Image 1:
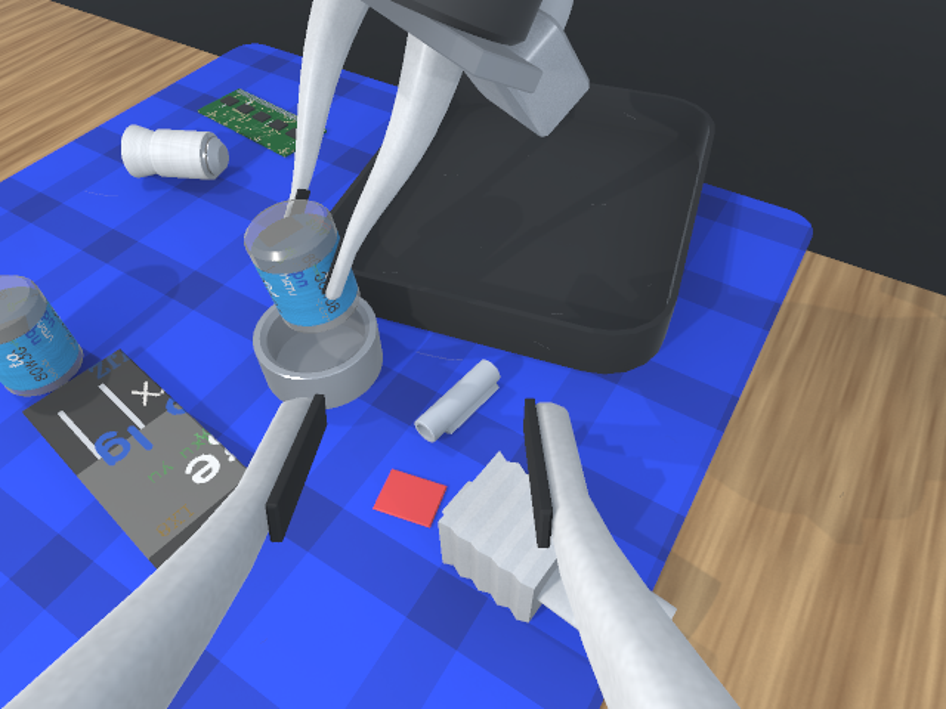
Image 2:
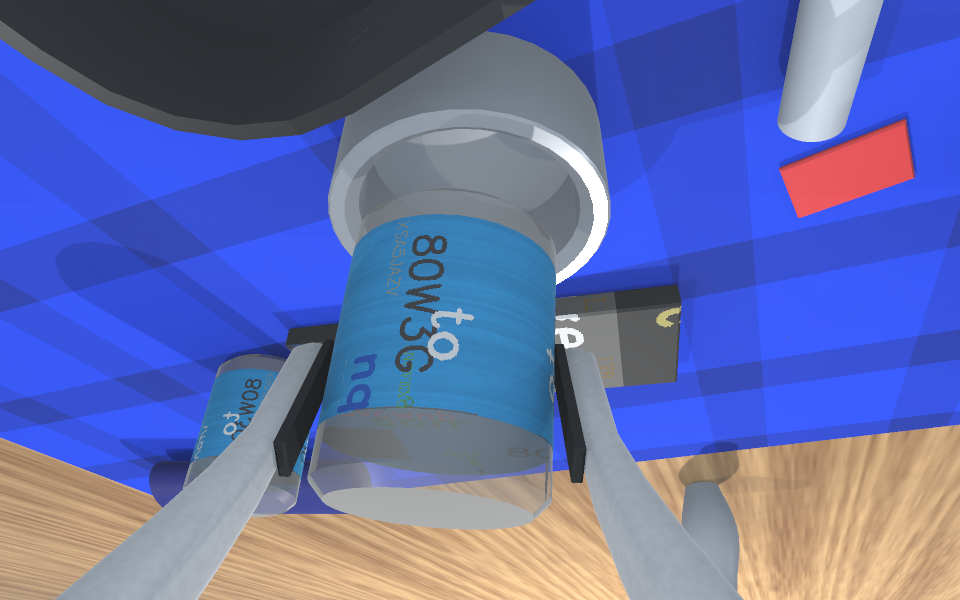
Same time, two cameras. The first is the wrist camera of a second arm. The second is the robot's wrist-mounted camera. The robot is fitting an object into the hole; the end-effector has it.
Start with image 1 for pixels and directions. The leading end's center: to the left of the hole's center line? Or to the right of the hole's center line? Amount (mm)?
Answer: 4.8 mm right
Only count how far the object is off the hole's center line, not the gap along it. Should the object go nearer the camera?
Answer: Yes
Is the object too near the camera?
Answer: No
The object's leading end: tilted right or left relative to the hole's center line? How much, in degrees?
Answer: 7 degrees right
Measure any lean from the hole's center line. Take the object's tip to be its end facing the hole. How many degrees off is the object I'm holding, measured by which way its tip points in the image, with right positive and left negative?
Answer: 7°
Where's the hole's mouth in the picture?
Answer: (315, 329)
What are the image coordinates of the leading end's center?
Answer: (322, 306)
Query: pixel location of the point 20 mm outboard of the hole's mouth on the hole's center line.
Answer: (303, 291)
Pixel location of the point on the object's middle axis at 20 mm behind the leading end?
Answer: (304, 266)
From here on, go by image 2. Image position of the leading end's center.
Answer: (457, 242)
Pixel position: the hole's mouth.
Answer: (469, 225)
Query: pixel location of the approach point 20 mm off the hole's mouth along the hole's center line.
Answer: (464, 329)
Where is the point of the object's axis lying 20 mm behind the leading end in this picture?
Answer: (444, 367)
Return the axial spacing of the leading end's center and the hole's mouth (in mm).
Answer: 8.1
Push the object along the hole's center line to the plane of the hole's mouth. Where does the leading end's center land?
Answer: (459, 202)
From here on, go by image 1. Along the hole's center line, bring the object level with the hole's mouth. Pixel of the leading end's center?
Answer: (326, 321)
